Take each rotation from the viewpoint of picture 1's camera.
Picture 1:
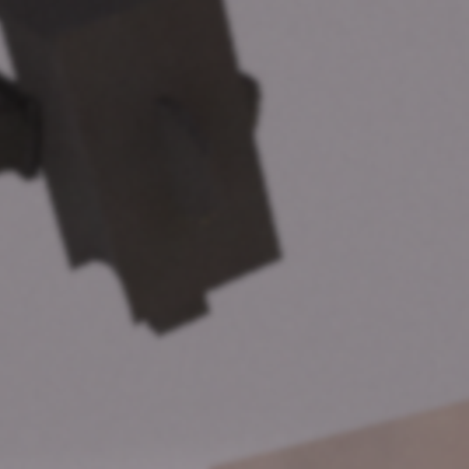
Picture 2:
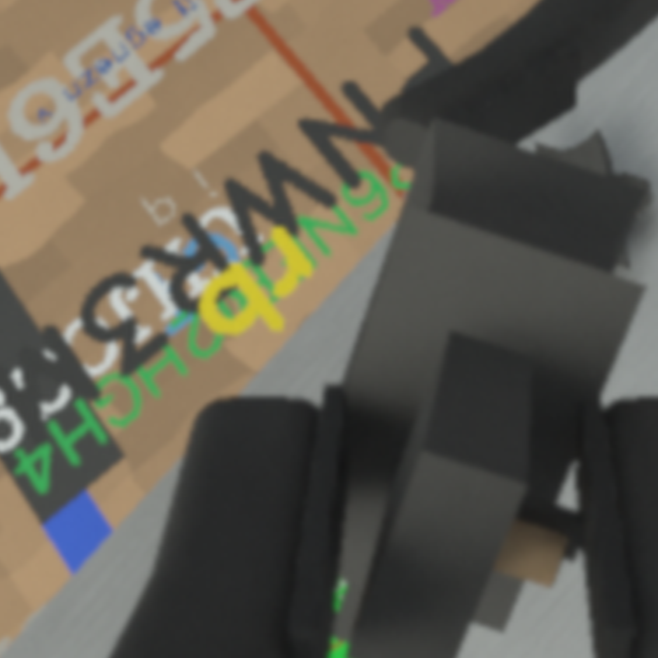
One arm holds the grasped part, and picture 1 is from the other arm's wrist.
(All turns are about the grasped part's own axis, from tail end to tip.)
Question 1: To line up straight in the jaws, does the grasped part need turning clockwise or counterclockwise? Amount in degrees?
clockwise, 18.0 degrees
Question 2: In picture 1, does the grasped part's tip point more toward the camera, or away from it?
toward
